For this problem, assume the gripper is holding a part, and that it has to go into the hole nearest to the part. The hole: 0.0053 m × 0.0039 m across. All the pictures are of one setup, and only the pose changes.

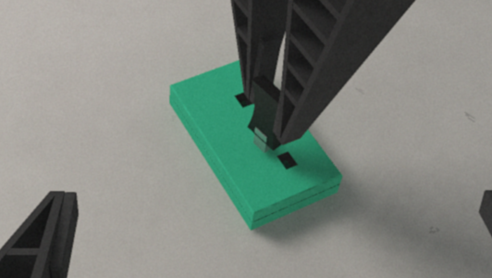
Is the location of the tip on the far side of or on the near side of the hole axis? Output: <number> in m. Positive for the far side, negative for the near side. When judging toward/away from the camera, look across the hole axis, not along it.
0.0029
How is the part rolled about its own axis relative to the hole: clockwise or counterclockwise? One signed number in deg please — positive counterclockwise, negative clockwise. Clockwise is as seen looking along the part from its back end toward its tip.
13
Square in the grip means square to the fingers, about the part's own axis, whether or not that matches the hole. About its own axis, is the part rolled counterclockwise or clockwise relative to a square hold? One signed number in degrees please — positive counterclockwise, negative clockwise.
12
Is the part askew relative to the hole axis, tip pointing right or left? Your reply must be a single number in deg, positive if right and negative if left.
1

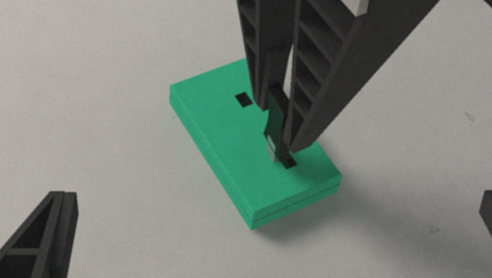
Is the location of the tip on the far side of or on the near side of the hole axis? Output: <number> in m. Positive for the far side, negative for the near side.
0.0006
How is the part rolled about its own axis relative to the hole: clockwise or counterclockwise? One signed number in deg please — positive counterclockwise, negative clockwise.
-6
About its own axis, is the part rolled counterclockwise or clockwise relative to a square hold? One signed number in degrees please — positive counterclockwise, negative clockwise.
-6
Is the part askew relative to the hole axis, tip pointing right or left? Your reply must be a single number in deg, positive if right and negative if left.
3

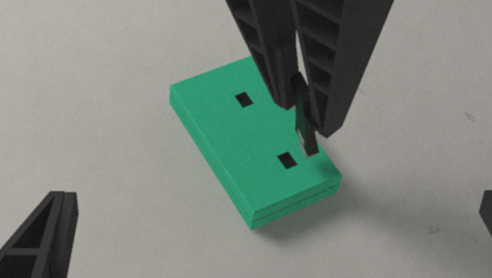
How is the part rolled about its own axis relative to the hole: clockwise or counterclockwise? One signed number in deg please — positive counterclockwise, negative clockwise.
-13
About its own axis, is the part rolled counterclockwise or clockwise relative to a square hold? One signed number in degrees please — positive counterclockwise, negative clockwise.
-25
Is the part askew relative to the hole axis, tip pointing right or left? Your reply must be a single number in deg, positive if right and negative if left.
13

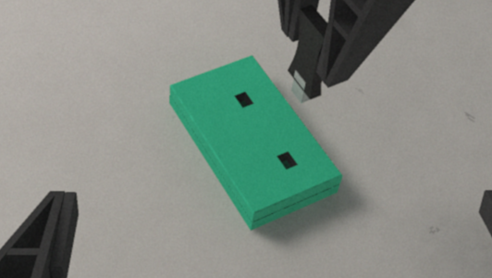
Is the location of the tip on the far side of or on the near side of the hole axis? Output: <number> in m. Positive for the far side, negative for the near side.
0.0000
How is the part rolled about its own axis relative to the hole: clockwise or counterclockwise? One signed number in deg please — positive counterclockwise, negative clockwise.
0
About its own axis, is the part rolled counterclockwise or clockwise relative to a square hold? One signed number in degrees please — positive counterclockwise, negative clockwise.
0
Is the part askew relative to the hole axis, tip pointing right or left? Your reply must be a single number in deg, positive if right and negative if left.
0

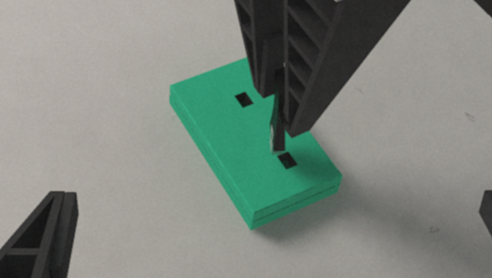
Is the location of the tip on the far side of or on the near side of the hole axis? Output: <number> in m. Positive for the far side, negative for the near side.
0.0013
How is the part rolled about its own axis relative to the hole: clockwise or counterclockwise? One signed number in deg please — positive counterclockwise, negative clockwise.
-25
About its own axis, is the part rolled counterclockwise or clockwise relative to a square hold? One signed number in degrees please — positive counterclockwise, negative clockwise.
-25
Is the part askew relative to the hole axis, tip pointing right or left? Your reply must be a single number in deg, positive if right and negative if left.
4

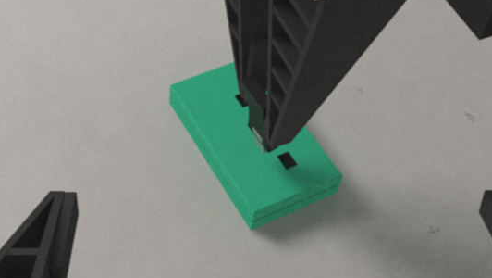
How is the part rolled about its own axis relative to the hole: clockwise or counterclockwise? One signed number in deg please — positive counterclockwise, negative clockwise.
2
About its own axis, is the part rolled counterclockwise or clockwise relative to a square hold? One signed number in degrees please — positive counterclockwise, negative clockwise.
7
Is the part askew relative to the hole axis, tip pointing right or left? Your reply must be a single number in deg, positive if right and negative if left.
9
